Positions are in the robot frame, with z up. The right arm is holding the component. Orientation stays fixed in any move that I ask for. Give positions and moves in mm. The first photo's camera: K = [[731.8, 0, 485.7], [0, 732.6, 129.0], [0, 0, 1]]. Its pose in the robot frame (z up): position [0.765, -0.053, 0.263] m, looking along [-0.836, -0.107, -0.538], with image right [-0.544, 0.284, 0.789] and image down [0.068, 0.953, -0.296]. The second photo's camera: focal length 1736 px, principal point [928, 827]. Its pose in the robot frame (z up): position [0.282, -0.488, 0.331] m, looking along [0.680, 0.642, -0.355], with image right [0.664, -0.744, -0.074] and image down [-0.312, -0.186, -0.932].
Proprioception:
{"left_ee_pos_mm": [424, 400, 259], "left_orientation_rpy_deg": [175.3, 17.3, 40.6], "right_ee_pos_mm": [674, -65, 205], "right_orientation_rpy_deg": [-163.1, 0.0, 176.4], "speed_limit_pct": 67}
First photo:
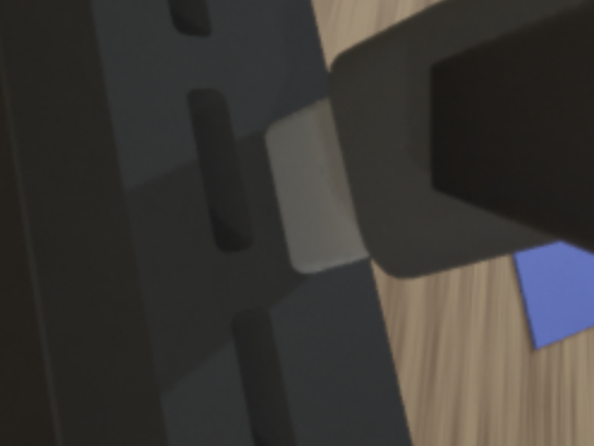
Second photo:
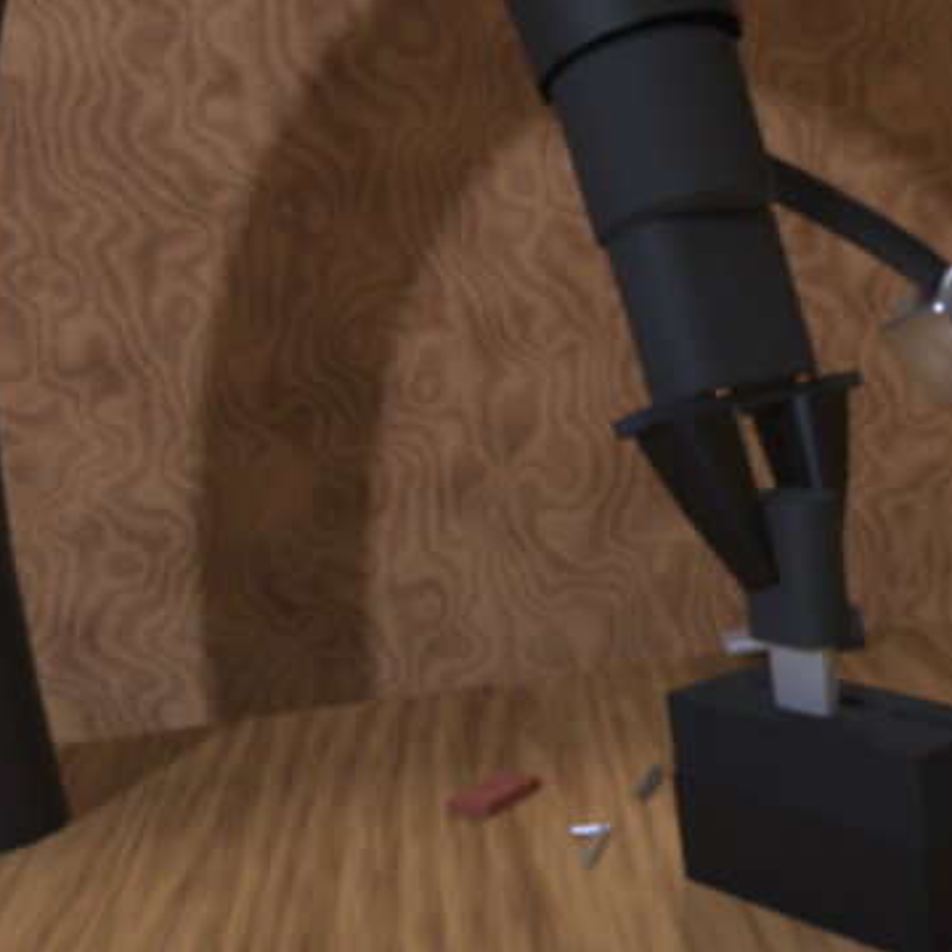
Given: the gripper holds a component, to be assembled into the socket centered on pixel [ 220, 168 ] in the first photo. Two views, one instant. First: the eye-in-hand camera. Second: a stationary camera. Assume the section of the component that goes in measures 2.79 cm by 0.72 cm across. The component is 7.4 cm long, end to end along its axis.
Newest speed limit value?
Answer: 67%
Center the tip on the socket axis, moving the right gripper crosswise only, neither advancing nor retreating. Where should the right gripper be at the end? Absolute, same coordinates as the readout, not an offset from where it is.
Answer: [687, -72, 205]
